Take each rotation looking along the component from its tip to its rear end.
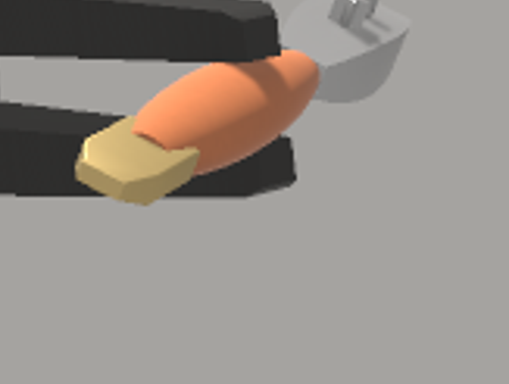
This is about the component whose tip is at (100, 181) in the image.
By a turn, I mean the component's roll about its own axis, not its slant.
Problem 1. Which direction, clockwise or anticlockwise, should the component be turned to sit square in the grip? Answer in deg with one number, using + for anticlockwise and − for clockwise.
30

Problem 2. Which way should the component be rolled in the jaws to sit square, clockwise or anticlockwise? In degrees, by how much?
Anticlockwise, 30°
